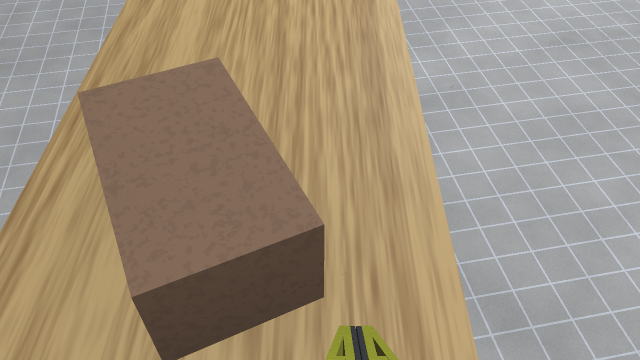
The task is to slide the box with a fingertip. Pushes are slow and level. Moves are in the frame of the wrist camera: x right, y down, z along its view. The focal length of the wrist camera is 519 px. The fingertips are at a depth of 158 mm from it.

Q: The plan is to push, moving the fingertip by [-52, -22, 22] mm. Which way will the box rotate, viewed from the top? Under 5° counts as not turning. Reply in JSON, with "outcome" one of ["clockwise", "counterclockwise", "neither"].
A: {"outcome": "clockwise"}
